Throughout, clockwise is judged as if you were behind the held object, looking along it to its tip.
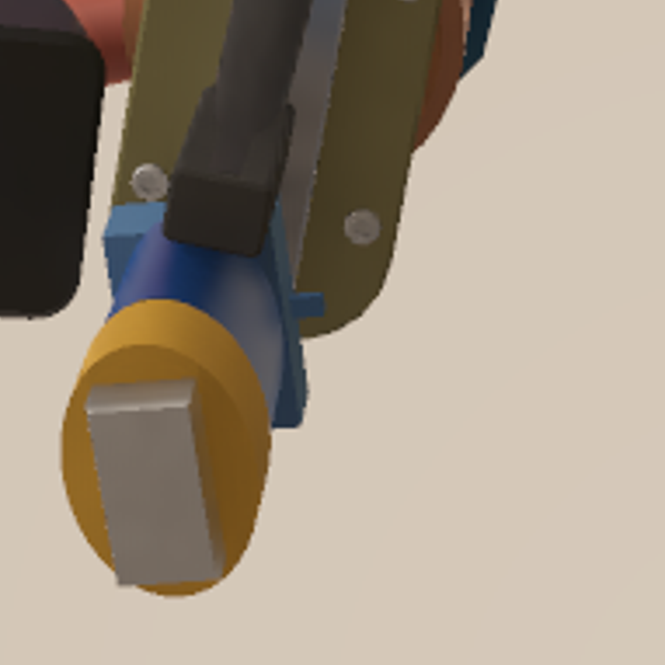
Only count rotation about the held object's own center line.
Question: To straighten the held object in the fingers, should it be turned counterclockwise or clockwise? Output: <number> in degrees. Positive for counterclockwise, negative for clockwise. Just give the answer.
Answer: 17
